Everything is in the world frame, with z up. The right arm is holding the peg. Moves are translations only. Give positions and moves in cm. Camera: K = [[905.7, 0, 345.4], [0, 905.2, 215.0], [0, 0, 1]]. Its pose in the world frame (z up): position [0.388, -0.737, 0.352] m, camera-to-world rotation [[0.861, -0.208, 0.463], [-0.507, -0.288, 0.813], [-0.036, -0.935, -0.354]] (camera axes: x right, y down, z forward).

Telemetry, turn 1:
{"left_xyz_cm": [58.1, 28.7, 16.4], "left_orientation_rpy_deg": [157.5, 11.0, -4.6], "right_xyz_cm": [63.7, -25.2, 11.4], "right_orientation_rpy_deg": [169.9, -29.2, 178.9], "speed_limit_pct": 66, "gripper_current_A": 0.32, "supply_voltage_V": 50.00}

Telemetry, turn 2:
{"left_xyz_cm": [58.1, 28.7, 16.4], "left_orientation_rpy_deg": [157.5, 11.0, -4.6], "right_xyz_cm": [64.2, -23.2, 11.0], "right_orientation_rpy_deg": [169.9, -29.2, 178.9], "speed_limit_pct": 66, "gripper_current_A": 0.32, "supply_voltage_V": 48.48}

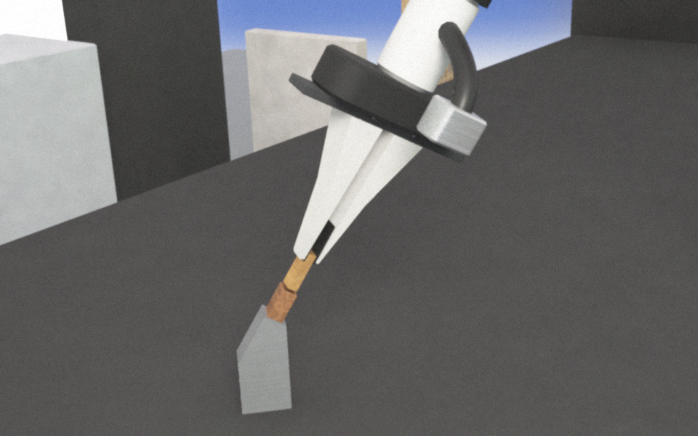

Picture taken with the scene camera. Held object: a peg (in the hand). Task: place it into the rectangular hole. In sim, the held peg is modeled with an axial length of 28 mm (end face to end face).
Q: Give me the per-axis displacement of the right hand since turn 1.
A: [0.5, 2.0, -0.4]
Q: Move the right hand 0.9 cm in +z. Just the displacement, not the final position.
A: [0.0, 0.0, 0.9]
